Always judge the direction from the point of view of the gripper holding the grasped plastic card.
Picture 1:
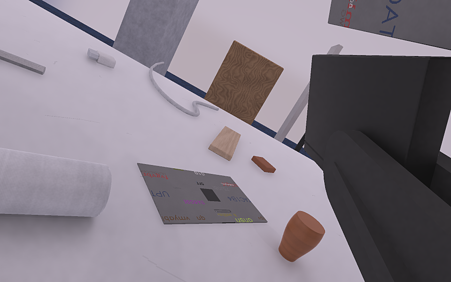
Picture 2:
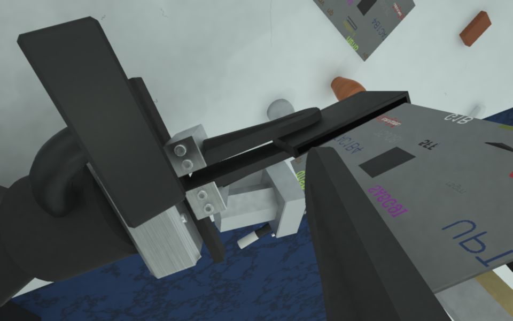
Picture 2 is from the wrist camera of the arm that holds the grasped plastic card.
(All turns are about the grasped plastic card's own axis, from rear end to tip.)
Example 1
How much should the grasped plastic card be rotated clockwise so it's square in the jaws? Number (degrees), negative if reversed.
27

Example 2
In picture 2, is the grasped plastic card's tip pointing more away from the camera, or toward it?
away
